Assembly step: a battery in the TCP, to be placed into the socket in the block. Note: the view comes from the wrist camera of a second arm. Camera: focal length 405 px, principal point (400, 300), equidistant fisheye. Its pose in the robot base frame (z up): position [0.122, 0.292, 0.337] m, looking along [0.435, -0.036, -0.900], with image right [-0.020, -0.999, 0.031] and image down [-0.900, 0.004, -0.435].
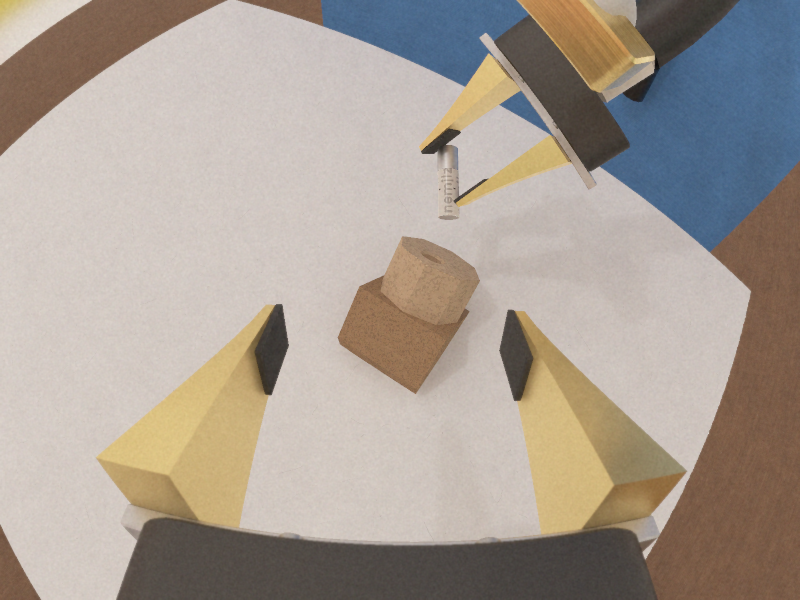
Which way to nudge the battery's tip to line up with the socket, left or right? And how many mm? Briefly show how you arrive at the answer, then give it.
Tip at (448, 217), socket at (432, 257)
Gap along the axis ≈ 30.9 mm
Pushed straight in, it lands at (429, 257)
Its miss has a component of 2.6 px left
Scale that way ≈ 1.45 px/mm
Offset = 2.6 / 1.45 = 1.8 mm
=> Right, 1.8 mm
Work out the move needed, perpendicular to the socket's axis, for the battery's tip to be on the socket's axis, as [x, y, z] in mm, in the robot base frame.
[2.7, -2.7, -3.6]
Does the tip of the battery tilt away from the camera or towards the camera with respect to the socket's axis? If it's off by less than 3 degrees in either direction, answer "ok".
Towards
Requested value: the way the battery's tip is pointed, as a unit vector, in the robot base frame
[-0.91, 0.01, -0.41]
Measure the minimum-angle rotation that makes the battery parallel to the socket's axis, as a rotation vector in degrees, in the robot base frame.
[9, -26, -21]
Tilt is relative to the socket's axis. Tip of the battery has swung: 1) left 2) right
2
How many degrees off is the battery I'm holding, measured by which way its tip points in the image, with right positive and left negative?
26°
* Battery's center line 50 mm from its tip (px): (447, 148)
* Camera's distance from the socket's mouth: 28.3 cm
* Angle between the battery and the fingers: 65 degrees
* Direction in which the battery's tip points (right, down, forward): [-0.01, 1.00, -0.03]
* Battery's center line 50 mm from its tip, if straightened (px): (482, 150)
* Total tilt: 35 degrees
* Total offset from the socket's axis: 5.3 mm
